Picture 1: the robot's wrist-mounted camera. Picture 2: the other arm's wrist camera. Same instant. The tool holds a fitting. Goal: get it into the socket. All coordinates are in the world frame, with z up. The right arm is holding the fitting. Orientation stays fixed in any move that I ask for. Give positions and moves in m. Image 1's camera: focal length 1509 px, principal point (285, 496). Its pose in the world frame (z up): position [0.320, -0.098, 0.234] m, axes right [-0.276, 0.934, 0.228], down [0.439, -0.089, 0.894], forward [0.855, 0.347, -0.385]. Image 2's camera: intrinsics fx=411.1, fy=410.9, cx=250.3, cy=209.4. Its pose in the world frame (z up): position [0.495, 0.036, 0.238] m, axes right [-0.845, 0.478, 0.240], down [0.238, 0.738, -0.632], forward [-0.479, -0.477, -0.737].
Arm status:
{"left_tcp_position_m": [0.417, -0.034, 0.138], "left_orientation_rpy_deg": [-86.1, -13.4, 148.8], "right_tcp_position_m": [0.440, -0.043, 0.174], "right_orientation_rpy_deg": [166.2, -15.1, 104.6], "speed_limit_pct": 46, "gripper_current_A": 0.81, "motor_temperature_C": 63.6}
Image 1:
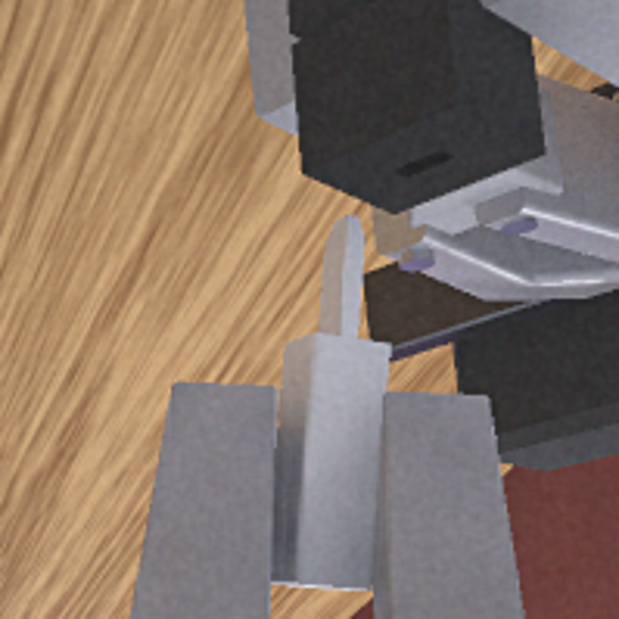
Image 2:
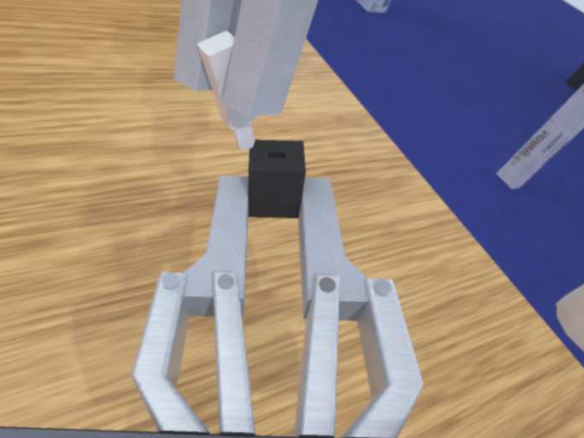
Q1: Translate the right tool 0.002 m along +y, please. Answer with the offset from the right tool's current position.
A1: [0.000, 0.002, 0.000]
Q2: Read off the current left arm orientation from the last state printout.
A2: [-86.1, -13.4, 148.8]
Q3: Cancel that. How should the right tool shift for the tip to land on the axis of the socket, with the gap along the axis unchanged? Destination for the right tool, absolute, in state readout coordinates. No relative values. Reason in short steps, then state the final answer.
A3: Now at [0.440, -0.043, 0.174]
Move by [-0.008, 0.005, 0.002]
x: 0.440 - 0.008 = 0.432
y: -0.043 + 0.005 = -0.038
z: 0.174 + 0.002 = 0.176
Answer: [0.432, -0.038, 0.176]
